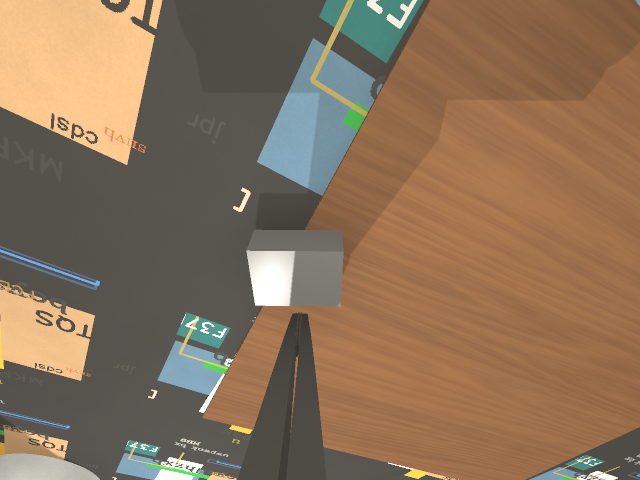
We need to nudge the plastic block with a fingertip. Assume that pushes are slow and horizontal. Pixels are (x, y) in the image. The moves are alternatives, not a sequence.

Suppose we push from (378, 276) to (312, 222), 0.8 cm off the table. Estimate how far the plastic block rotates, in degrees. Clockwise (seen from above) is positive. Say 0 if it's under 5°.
-35

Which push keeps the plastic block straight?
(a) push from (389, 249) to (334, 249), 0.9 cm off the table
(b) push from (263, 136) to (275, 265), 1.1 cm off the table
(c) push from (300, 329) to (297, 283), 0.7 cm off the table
(c)

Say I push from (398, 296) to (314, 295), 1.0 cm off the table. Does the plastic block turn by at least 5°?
Yes

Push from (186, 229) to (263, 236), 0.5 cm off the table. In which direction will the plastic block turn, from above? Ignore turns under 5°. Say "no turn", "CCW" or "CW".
CW

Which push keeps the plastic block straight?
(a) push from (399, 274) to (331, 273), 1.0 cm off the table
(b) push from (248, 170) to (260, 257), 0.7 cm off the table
(a)

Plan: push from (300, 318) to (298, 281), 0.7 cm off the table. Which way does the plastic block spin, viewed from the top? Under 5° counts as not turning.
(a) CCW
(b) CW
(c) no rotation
c

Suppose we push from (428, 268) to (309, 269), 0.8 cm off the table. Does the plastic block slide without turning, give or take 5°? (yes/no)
yes

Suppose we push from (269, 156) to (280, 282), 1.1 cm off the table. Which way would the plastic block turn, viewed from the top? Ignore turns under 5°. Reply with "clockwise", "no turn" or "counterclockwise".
counterclockwise

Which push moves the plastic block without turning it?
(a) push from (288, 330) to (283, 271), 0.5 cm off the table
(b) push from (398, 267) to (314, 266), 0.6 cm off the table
(b)
